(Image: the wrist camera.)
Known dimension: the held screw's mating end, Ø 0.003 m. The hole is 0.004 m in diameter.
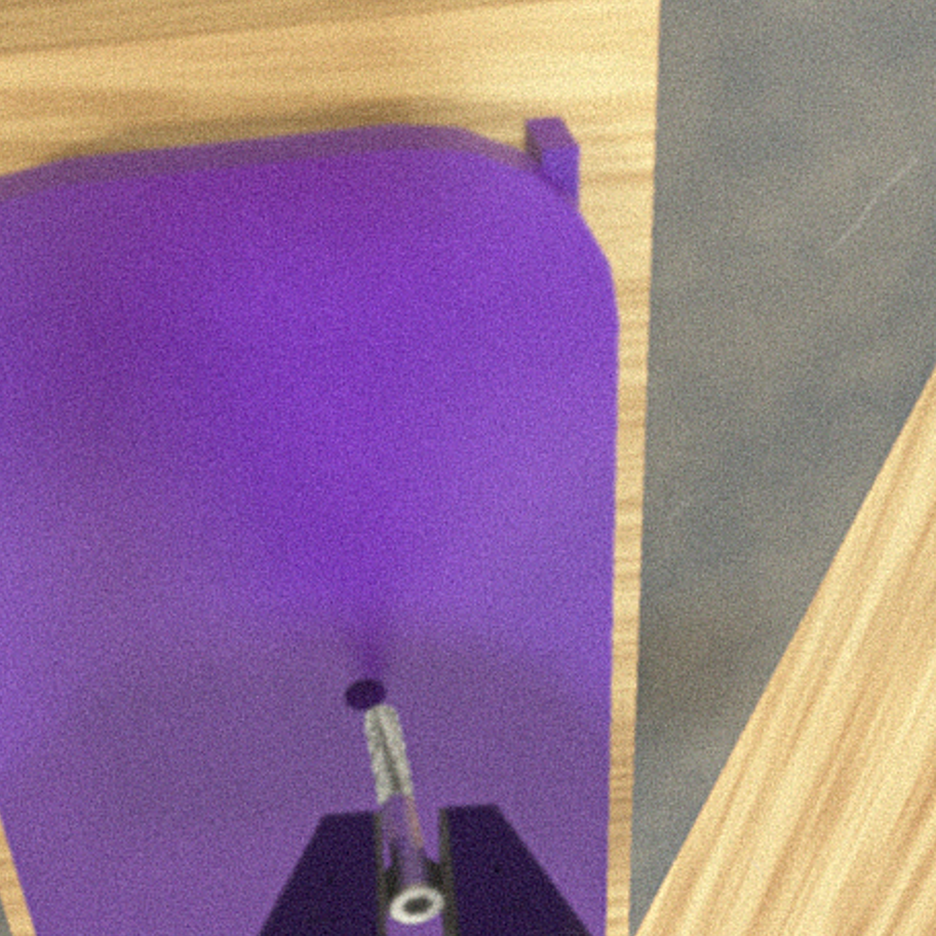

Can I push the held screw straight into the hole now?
Not yet. Swing the held screw's back end 2.1 degrees toward the camera, pivoting on its tip. Shift the held screw 1 mm left. Then slide it straight in.
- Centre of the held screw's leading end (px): (380, 716)
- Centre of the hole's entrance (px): (365, 695)
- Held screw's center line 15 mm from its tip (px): (407, 857)
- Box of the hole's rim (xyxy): [343, 678, 386, 711]
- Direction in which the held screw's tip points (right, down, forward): [-0.18, -0.52, 0.84]
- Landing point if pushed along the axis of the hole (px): (376, 693)
